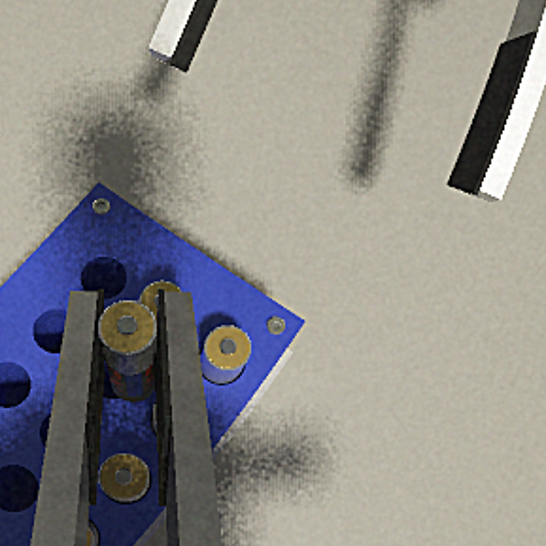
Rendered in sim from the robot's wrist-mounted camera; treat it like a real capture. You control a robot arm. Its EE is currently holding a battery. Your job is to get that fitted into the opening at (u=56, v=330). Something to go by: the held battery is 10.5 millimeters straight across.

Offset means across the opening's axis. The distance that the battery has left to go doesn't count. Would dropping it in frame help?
No
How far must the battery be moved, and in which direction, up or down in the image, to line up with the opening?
13.0 mm up
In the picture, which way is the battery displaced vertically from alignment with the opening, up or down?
Down
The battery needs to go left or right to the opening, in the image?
Left
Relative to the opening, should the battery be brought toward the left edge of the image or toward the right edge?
It should be brought toward the left edge.
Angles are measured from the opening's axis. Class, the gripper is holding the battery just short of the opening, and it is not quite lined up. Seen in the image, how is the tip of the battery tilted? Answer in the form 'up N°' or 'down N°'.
down 2°
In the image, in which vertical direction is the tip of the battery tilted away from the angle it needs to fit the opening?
Down
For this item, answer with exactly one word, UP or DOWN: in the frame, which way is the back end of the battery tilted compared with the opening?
UP
